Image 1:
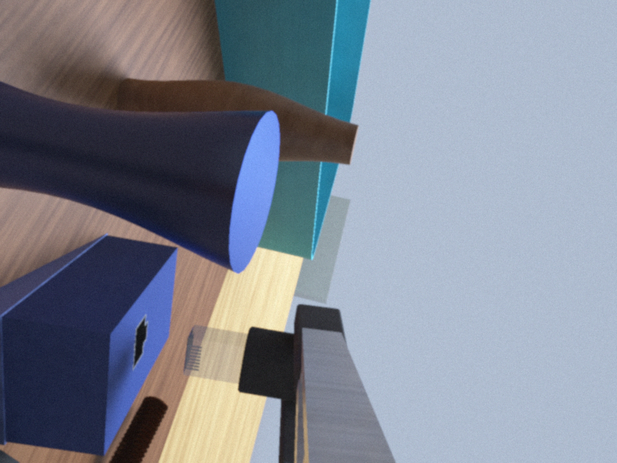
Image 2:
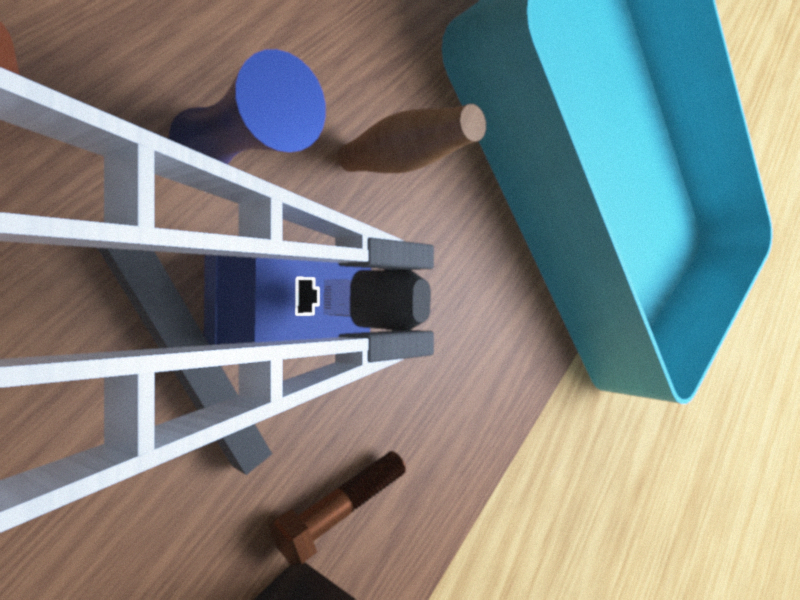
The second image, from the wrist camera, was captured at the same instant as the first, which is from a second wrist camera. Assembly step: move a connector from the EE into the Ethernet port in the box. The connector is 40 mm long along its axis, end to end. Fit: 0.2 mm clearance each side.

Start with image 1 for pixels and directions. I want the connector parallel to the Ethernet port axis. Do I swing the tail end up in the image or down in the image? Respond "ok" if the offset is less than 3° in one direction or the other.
ok
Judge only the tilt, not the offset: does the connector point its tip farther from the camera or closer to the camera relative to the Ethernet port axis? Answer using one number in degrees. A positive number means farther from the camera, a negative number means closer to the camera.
0
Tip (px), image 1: [188, 349]
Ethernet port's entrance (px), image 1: [139, 341]
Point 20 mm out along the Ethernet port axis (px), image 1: [213, 353]
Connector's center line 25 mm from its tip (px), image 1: [279, 364]
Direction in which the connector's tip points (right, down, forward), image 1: [-0.98, -0.18, -0.05]
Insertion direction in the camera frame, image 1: [-0.98, -0.17, -0.06]
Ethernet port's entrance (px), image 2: [305, 296]
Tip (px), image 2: [330, 297]
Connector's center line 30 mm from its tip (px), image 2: [397, 299]
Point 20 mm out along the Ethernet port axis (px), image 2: [344, 297]
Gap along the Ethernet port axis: 13 mm
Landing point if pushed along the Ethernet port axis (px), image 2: [305, 296]
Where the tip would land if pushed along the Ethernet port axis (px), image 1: [139, 341]
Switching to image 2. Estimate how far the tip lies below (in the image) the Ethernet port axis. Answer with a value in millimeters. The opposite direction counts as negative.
0
